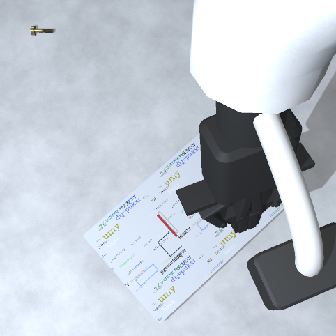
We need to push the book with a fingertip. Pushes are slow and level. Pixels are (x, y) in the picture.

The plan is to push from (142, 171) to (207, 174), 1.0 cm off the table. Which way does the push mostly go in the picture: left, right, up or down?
right

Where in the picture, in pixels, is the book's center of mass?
(183, 222)

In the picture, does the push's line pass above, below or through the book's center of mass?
Above it

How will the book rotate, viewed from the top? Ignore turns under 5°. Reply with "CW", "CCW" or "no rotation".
CW
